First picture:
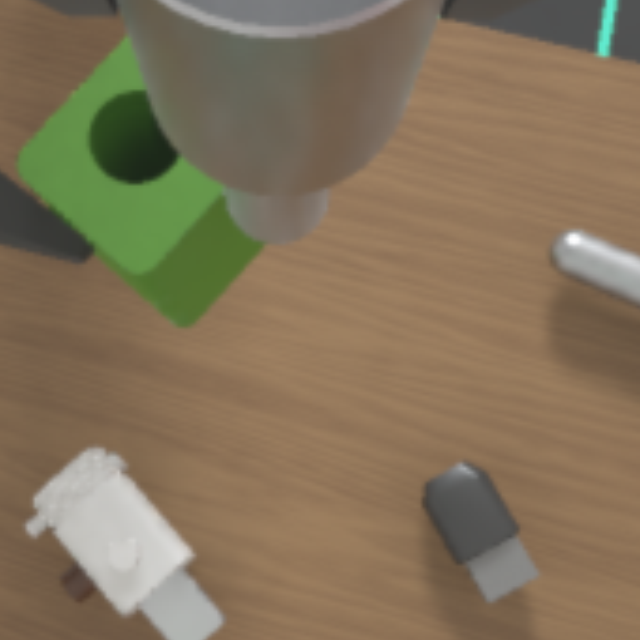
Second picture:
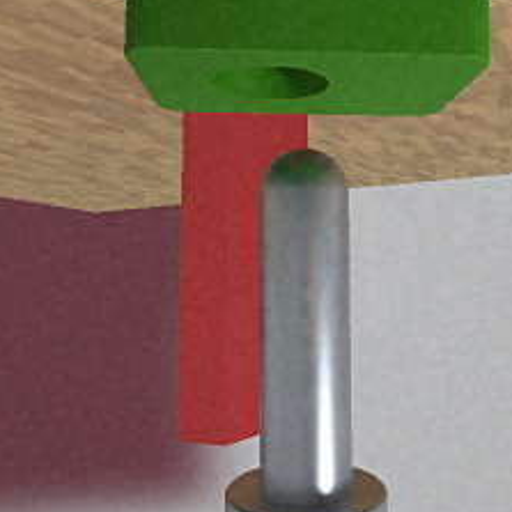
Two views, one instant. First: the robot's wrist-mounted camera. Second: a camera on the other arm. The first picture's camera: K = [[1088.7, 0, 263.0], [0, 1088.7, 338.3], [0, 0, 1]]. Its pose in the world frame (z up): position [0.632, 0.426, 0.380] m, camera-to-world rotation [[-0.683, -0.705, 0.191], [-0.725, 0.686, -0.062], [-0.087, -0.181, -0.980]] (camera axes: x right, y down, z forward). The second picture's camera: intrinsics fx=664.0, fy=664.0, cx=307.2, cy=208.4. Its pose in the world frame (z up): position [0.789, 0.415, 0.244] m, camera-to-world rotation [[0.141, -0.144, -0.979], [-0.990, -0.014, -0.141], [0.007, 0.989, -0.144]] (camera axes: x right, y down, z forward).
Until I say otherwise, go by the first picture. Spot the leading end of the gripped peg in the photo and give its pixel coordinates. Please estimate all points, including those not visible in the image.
(277, 204)

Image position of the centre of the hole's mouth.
(136, 137)

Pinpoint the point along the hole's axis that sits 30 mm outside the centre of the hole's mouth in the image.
(98, 65)

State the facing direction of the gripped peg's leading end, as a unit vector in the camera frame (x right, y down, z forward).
[0.01, 0.12, 0.99]

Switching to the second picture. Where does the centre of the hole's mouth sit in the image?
(270, 84)

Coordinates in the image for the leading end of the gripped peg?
(303, 149)

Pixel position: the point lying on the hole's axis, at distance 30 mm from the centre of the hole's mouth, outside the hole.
(268, 308)

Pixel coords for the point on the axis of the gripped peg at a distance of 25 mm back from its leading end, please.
(304, 294)

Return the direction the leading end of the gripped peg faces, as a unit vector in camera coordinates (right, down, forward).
[-0.01, -1.00, 0.05]

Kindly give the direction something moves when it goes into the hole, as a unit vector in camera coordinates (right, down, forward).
[0.01, -1.00, 0.09]

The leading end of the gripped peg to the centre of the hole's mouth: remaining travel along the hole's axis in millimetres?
4.0 mm

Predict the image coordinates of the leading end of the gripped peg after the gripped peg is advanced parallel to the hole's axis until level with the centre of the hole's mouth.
(303, 126)

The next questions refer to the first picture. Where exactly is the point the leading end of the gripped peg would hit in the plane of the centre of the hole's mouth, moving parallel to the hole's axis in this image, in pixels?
(278, 211)

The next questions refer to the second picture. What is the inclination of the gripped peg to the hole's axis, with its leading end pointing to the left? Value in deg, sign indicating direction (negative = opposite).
+0.8

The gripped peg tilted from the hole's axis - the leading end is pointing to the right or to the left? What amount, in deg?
left, 0.8°

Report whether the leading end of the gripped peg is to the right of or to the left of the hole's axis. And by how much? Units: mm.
right, 5.1 mm

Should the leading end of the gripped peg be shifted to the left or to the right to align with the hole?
left

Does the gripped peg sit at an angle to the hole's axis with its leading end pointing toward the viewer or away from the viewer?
toward

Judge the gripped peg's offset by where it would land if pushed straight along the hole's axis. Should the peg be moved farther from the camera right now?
No

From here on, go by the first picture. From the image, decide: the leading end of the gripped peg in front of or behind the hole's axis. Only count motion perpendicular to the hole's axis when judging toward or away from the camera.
in front

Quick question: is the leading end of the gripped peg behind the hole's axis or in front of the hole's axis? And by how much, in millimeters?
in front, 19.8 mm
